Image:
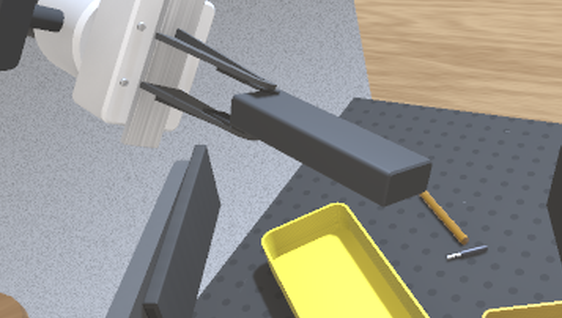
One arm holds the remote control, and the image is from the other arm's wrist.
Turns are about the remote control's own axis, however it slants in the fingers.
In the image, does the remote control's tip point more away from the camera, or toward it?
toward
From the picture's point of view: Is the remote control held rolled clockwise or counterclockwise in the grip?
counterclockwise
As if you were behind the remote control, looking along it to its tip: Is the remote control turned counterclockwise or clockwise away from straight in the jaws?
clockwise
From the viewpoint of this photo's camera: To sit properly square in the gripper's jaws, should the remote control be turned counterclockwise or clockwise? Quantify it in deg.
clockwise, 16 degrees
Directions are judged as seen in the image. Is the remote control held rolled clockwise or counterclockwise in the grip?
counterclockwise
